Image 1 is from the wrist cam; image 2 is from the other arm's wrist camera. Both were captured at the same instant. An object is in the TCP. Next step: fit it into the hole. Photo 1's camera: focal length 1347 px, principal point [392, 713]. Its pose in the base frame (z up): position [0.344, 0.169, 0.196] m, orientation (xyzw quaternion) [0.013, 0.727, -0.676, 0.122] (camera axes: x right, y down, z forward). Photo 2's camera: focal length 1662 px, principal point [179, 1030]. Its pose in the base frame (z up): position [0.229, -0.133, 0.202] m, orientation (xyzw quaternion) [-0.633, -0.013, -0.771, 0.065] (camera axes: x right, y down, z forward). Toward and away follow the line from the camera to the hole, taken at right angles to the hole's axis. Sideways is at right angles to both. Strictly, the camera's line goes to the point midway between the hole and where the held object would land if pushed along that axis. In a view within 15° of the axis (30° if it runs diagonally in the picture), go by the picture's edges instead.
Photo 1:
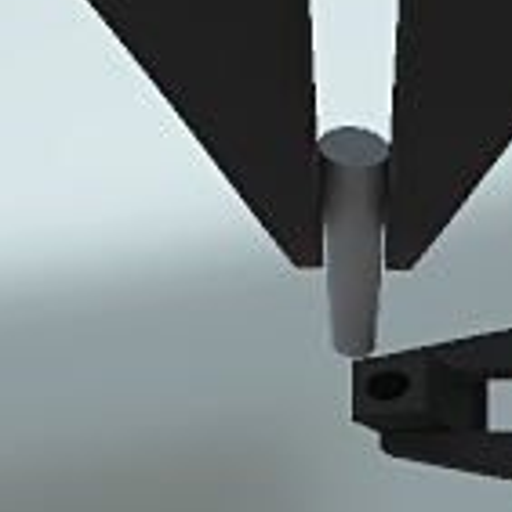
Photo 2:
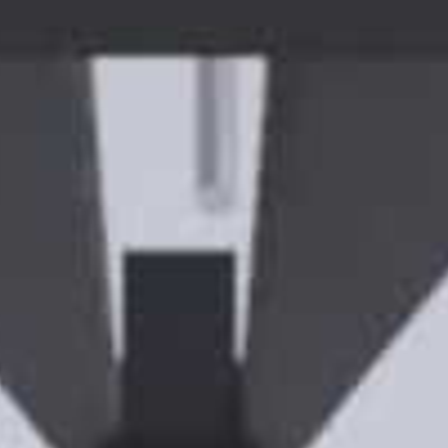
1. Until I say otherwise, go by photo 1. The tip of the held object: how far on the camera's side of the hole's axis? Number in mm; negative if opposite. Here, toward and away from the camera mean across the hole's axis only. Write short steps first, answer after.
Photo 1: tip at [353, 344], hole at [387, 385]
Photo 2: tip at [217, 201], hole at [179, 302]
Let g be the gap along the axis, d the offset away from photo 1's camera, and s the offset downward in photo 1
s ≈ -3.0 mm
In photo 1 it looks 7.5 mm out along the axis: 0.46 g + 0.89 d + 0.01 s = 7.5
In photo 2 it looks 8.8 mm out along the axis: 0.7 g - 0.6 d - 0.37 s = 8.8
Solving: g = 12.6 mm, d = 1.9 mm
=> -1.9
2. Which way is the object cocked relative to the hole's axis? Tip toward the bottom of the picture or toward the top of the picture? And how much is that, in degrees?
13° down
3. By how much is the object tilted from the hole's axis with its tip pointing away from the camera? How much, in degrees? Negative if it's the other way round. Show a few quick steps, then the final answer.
Tip at [353, 344]
50 mm back along its center line: [353, 231]
If it were straight, that would be at [172, 238]
The difference has a component of 134.2 px nearer to the camera
At about 7.16 px/mm, that's 134.2 / 7.16 = 18.7 mm
Its tail end leans asin(18.7 / 50) = 22° that way, so its tip points further from the camera
=> 22
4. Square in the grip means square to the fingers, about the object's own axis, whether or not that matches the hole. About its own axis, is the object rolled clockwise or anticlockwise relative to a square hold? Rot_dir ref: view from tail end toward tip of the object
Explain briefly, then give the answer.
Across its tip, its midline runs from [330, 341] to [375, 346]
Square in the fingers, that would run from [330, 343] to [375, 344]
So it's rolled about 6° clockwise
=> clockwise
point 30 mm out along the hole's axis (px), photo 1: [300, 338]
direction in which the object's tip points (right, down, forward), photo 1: [-0.03, -0.01, 1.00]
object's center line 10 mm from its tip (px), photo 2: [216, 91]
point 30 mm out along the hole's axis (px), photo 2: [179, 67]
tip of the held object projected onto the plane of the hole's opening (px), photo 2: [218, 303]
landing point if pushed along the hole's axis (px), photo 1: [386, 363]
